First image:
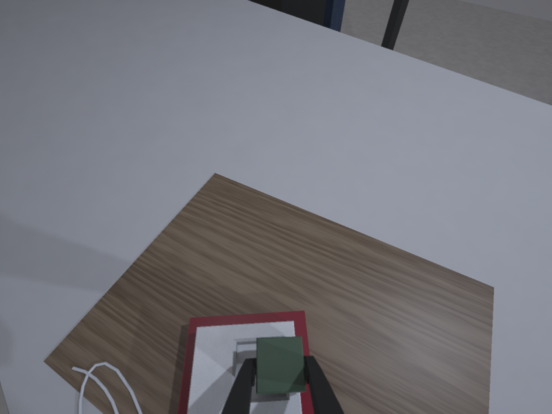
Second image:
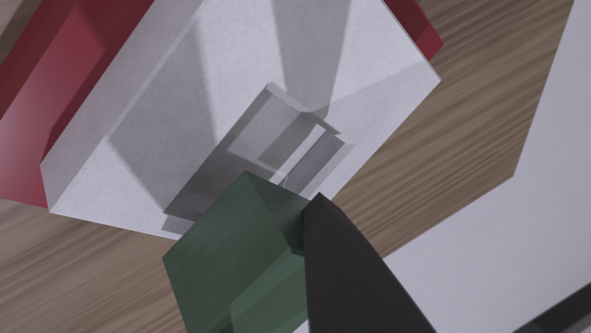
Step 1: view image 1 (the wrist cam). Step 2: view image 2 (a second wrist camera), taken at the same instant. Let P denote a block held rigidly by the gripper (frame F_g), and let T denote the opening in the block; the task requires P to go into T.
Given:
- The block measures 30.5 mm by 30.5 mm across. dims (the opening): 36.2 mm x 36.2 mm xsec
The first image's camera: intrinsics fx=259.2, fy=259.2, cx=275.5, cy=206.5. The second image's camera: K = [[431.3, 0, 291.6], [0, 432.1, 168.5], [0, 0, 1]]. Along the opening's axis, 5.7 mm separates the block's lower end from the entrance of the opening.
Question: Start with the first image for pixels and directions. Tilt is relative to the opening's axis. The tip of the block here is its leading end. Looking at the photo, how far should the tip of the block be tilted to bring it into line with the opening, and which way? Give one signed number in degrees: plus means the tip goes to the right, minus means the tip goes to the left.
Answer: 3°

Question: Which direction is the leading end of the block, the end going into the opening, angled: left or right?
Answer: left

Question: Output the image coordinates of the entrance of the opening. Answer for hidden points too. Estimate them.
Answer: x=259, y=367

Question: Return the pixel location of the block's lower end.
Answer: x=278, y=366

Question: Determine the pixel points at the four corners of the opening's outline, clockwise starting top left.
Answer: x=235, y=341, x=282, y=338, x=286, y=396, x=234, y=400

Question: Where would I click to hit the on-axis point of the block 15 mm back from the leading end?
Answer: x=279, y=364

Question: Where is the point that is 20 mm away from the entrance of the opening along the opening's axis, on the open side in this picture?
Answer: x=257, y=365

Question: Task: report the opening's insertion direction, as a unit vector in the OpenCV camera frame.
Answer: [0.02, 0.59, 0.81]

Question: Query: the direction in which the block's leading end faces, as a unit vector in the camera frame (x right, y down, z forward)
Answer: [-0.04, 0.59, 0.80]

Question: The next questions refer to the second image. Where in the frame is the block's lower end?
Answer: x=243, y=226

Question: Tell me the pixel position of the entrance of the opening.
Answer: x=268, y=175

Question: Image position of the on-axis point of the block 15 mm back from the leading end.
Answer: x=267, y=272

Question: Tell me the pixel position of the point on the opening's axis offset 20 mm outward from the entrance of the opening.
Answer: x=307, y=228

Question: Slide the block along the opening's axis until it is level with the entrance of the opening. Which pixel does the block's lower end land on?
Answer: x=234, y=211

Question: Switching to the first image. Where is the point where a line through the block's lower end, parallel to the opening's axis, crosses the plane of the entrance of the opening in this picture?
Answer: x=278, y=367

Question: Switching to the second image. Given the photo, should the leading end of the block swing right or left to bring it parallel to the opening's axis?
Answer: left

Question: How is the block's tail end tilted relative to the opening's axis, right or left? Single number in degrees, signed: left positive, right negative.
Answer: 3
